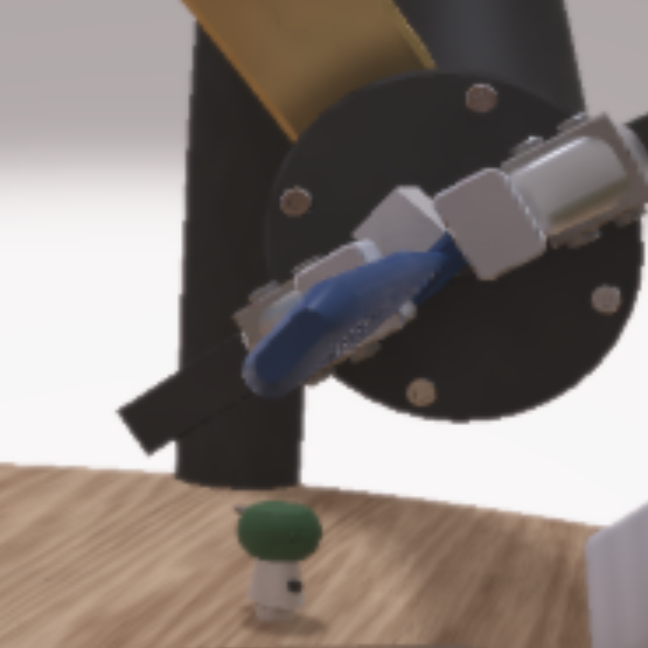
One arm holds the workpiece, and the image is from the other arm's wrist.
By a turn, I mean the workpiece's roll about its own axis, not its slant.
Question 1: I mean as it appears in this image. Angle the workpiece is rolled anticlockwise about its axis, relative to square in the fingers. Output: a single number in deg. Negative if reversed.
16
